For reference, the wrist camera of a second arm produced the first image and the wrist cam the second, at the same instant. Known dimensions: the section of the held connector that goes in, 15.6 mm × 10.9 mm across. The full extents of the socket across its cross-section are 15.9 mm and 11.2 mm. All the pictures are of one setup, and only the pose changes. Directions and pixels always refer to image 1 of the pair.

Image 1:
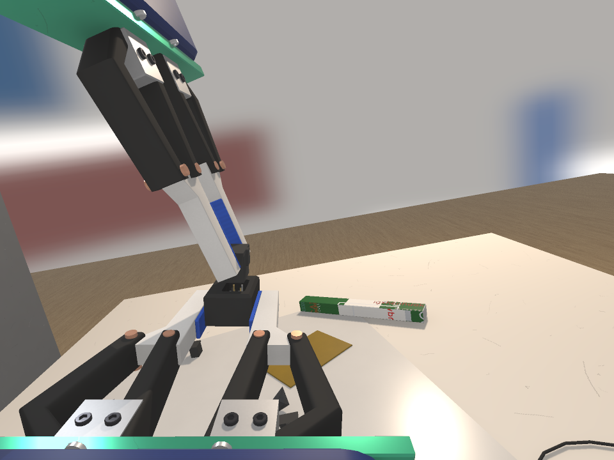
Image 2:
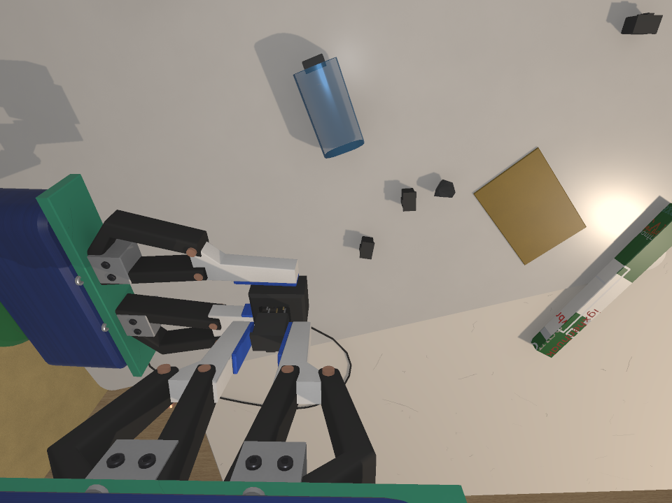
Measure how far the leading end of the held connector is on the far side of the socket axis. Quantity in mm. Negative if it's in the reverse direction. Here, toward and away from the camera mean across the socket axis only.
0.0
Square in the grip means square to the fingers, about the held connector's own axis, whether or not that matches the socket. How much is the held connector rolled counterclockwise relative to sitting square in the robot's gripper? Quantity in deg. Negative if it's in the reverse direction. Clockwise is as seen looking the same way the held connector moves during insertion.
0.0
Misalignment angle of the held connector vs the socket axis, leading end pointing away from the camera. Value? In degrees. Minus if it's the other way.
0.0
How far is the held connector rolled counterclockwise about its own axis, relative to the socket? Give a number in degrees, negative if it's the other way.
0.0
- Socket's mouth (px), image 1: (236, 285)
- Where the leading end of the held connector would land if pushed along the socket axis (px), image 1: (236, 285)
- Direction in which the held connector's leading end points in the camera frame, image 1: [-0.01, 0.97, 0.23]

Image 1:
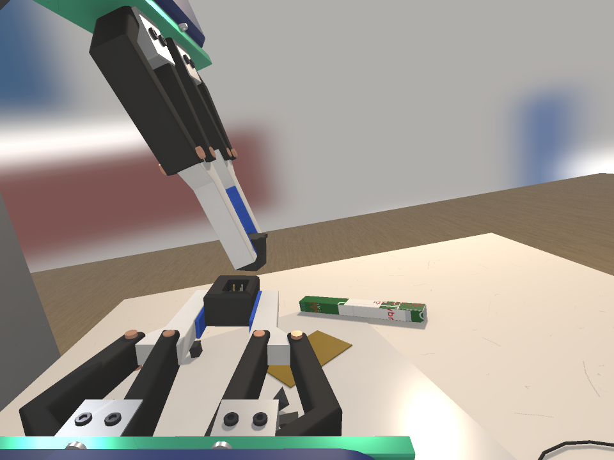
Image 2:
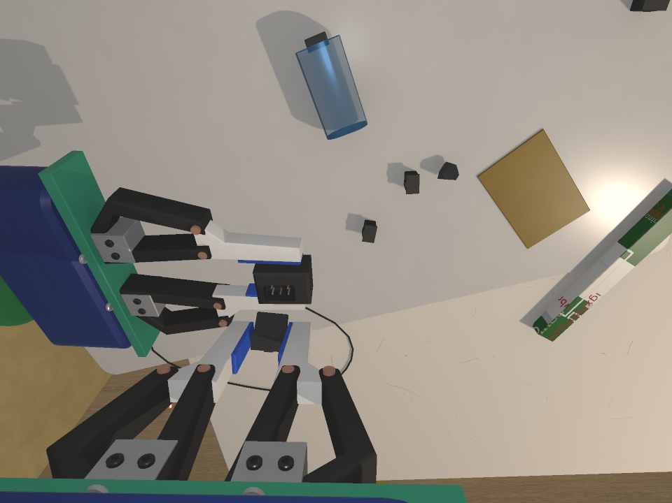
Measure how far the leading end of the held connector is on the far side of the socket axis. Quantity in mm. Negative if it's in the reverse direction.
-4.6
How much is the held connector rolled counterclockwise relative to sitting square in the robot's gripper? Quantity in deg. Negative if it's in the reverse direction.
-10.8
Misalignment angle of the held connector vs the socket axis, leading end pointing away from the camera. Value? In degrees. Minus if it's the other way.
-3.4
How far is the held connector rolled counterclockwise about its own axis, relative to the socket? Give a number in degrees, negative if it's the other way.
-10.8
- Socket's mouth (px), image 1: (236, 285)
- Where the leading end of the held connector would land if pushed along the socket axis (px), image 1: (251, 287)
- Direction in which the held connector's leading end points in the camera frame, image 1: [-0.01, 0.98, 0.17]

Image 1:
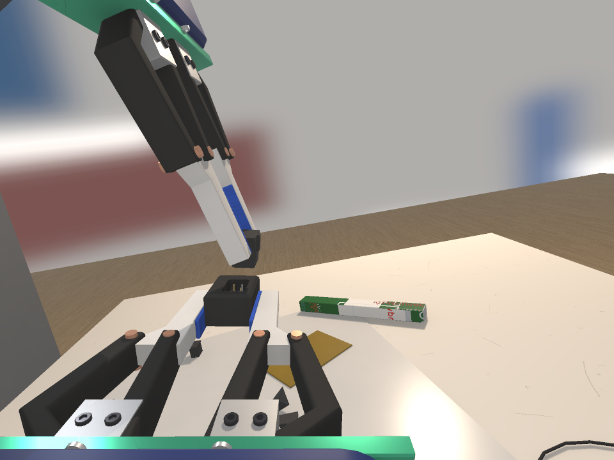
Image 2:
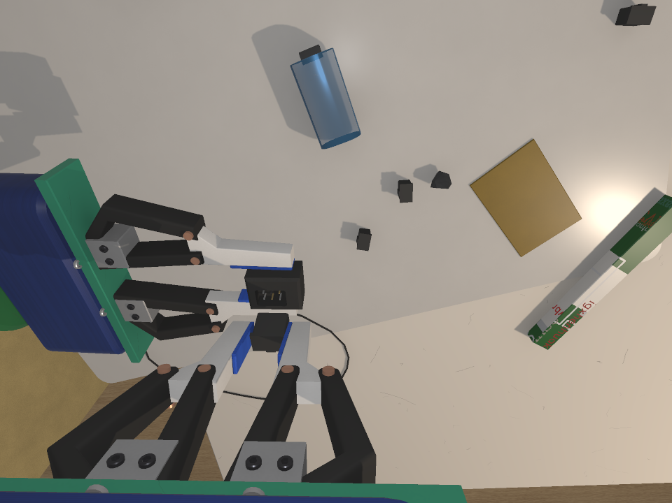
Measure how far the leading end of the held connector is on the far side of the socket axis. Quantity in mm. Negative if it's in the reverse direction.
1.9
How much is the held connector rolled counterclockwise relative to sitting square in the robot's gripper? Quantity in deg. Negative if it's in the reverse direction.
0.0
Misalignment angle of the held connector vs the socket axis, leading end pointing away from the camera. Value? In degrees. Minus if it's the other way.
1.0
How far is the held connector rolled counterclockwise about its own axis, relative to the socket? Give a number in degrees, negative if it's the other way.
0.0
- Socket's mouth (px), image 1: (236, 285)
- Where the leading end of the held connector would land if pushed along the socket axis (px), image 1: (246, 283)
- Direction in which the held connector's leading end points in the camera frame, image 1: [-0.05, 0.97, 0.24]

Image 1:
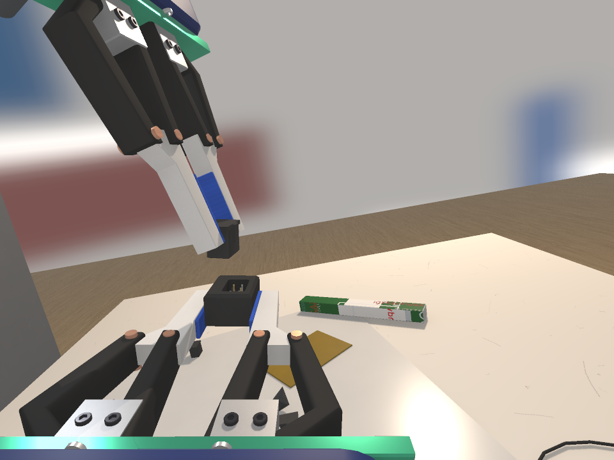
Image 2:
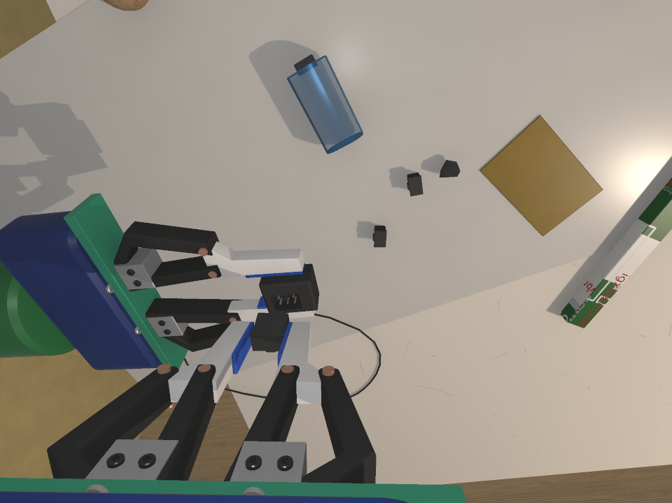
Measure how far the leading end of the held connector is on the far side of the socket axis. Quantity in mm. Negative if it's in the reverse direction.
-1.9
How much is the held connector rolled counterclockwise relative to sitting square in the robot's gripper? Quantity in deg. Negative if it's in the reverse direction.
0.0
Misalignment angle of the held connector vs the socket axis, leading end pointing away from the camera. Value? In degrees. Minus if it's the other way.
0.2
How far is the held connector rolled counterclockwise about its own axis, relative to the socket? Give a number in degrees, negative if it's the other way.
-7.9
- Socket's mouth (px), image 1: (236, 285)
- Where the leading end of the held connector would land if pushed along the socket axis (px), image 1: (225, 287)
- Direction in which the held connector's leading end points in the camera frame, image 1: [-0.01, 0.97, 0.24]
